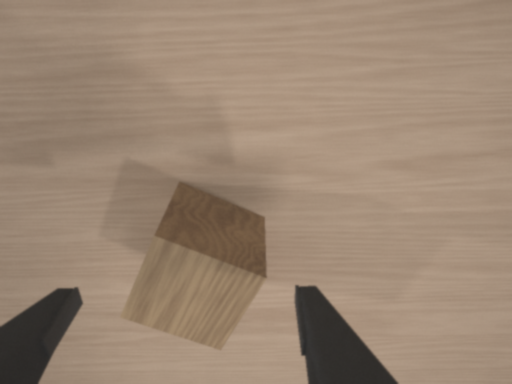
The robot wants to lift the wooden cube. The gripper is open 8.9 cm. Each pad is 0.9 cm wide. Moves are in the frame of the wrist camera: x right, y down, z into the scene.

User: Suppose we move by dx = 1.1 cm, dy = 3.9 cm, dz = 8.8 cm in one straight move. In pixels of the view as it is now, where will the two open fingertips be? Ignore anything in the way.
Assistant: (163, 314) and (296, 313)

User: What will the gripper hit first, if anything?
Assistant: The wooden cube

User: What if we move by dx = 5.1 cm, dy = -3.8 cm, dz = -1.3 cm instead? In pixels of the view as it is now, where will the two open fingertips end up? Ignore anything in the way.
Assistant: (199, 204) and (434, 201)

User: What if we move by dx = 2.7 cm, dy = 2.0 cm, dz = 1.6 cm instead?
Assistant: (155, 328) and (349, 327)

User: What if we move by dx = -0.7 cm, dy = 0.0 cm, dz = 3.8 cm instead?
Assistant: (103, 273) and (273, 272)

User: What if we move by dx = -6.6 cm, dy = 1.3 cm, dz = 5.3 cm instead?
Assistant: (11, 290) and (167, 288)
